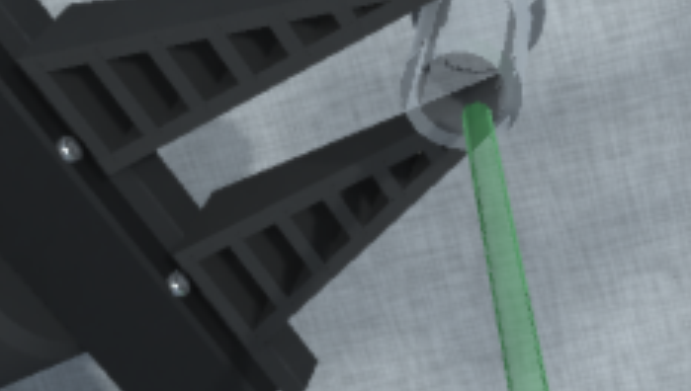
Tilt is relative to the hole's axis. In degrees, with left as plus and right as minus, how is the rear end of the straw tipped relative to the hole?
-9°
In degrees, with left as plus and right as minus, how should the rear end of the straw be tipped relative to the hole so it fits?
+9°
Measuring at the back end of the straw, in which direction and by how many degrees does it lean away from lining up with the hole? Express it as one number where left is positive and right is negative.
-9°
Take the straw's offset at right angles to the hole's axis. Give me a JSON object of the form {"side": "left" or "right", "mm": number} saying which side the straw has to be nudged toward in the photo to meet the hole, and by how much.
{"side": "left", "mm": 3.0}
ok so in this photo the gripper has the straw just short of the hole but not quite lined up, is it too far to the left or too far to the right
too far to the right
